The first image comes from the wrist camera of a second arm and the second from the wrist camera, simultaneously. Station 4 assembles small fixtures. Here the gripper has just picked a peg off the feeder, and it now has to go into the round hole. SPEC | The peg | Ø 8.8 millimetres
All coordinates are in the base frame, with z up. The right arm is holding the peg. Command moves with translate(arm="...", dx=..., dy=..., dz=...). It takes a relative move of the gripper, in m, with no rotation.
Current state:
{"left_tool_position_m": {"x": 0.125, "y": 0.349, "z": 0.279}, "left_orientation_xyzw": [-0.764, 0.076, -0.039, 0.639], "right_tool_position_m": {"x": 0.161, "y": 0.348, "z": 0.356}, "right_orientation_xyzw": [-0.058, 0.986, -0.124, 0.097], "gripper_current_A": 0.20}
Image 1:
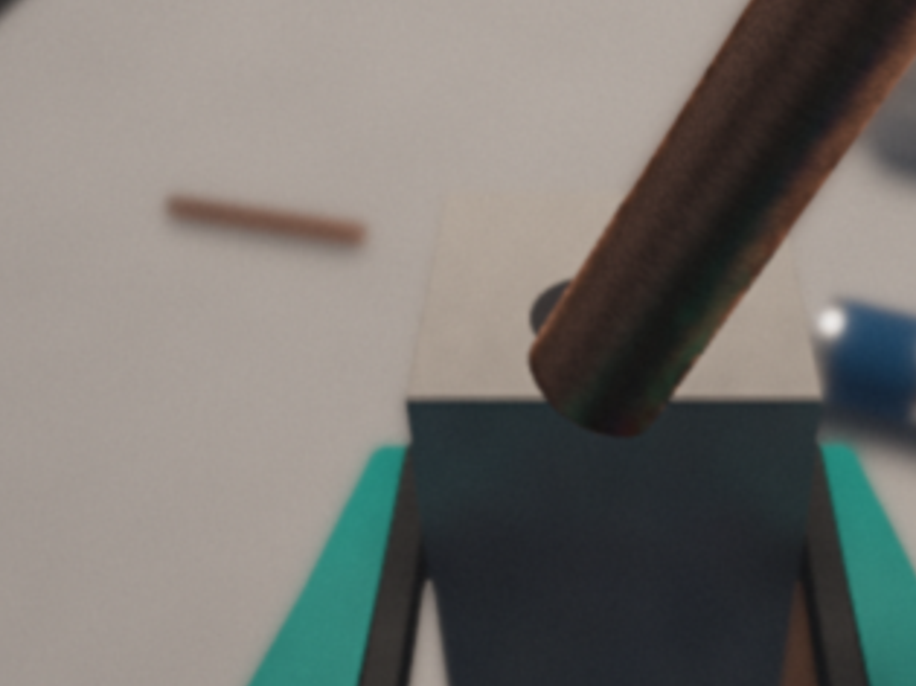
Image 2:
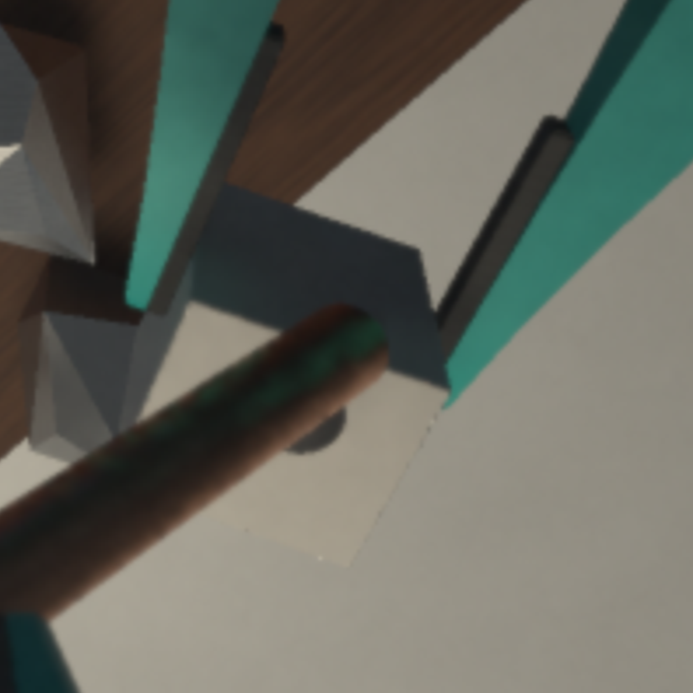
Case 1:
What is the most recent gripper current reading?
0.20 A
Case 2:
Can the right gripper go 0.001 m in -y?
translate(arm="right", dx=0.000, dy=-0.001, dz=0.000)
